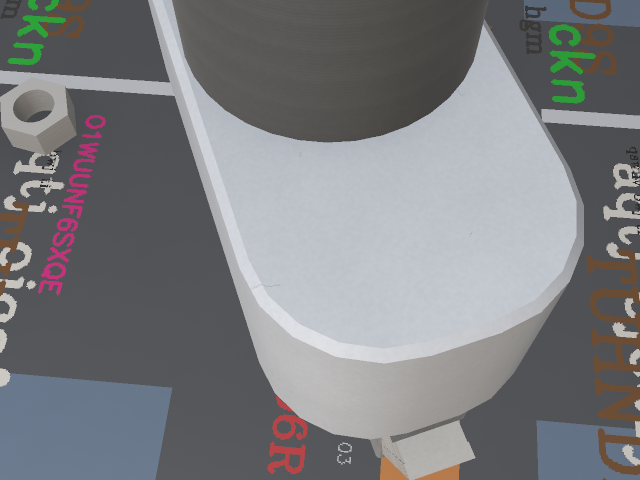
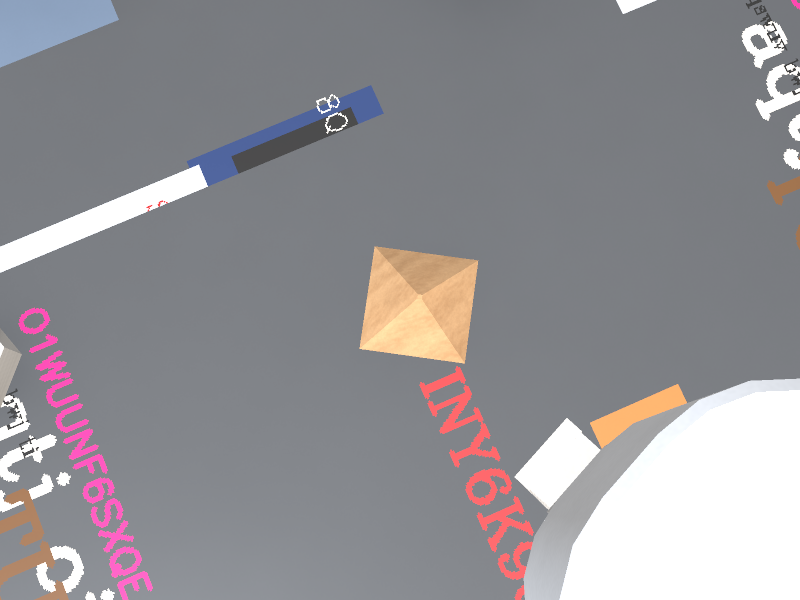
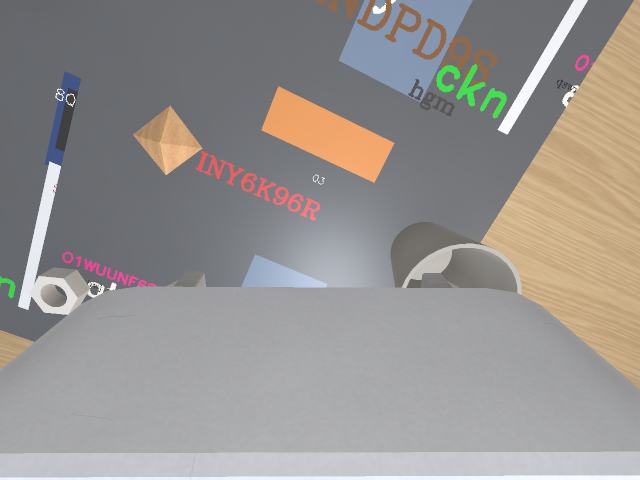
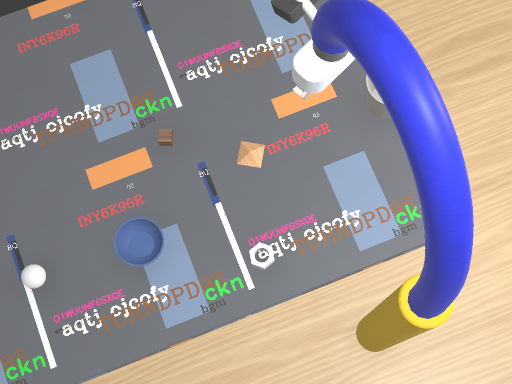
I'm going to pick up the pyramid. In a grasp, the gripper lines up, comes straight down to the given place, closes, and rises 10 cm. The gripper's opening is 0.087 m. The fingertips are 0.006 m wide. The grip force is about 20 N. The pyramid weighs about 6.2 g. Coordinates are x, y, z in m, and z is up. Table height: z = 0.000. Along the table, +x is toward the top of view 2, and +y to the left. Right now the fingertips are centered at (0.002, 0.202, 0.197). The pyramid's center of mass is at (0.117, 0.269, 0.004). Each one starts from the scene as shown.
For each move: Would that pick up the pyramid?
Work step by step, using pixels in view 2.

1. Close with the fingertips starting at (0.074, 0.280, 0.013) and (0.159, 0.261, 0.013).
Open fingertips: (391, 409) and (438, 195)
Their height above the table: 0.013 m
Way in: clear.
The fingers overlap it by 0.004 m from their tips.
They meet a corner or a slope.
That's too steep for friction to hold.
Answer: No.

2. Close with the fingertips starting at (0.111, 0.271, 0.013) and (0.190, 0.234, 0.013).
Open fingertips: (413, 313) and (504, 119)
Their height above the table: 0.013 m
Way in: clear.
The fingers overlap it by 0.003 m from their tips.
They meet a corner or a slope.
That's too steep for friction to hold.
Answer: No.
